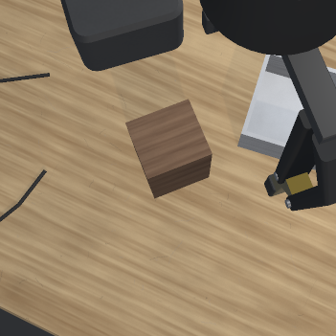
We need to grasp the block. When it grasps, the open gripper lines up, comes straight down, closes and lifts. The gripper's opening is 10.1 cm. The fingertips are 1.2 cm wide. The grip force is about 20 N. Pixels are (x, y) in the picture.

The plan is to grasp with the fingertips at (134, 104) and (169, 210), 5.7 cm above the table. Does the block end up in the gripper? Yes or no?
Yes
